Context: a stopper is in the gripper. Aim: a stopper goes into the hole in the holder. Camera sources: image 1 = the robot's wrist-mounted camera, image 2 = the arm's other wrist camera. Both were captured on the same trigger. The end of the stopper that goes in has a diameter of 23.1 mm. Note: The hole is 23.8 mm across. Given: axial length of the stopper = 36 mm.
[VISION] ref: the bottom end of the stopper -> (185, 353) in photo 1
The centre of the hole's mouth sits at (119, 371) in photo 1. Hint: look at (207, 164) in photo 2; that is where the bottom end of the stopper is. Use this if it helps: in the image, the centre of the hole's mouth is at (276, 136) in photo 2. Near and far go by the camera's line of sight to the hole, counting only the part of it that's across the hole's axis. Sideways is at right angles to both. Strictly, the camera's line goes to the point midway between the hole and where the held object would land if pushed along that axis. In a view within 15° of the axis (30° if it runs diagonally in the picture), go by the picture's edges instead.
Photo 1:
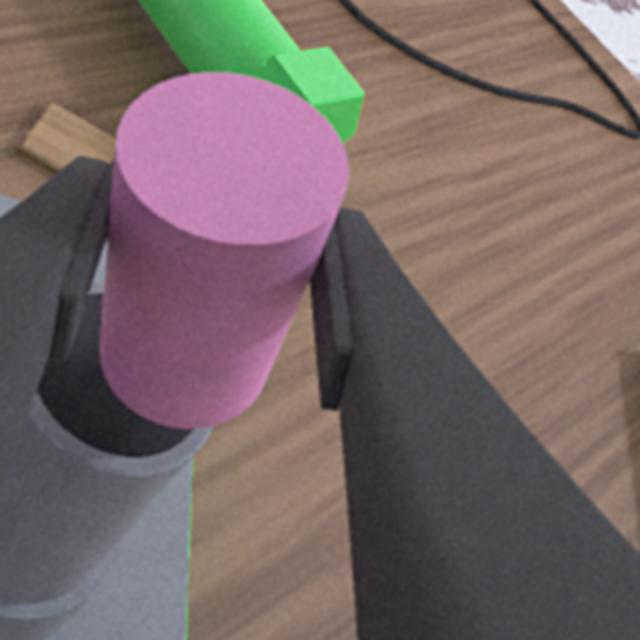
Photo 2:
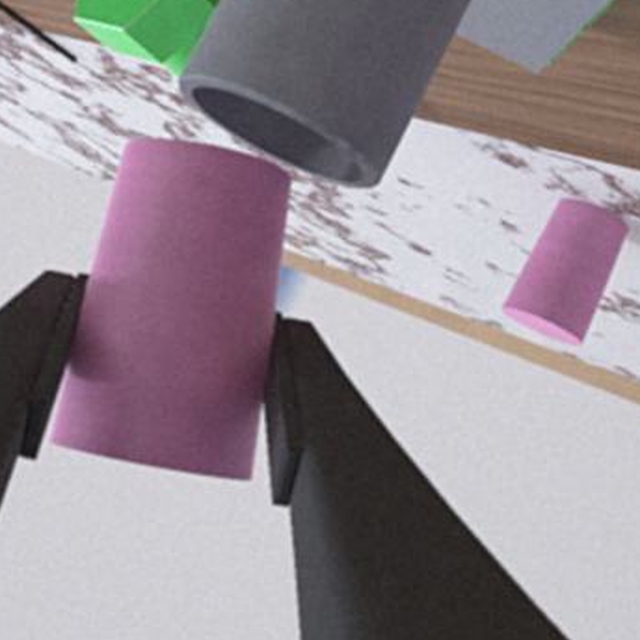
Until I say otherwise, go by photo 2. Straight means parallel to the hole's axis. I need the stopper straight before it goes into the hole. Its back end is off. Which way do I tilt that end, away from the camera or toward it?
Away from the camera.
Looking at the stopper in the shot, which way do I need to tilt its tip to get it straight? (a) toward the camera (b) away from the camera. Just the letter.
a
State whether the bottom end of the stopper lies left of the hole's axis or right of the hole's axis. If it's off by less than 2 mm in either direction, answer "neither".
Left
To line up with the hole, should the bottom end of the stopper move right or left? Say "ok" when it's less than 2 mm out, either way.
Right
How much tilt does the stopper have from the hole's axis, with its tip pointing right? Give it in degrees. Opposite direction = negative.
-16
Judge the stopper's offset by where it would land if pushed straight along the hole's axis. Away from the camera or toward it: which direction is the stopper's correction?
Toward the camera.
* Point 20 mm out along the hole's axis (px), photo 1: (185, 280)
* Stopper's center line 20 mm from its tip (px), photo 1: (209, 252)
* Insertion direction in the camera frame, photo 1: [-0.46, 0.67, 0.59]
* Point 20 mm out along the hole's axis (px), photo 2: (202, 279)
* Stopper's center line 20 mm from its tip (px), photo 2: (176, 323)
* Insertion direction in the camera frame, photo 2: [0.46, -0.88, 0.12]
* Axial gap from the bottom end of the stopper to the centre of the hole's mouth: 7.0 mm
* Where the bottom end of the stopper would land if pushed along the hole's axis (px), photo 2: (233, 115)
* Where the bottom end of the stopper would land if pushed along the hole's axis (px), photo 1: (162, 382)
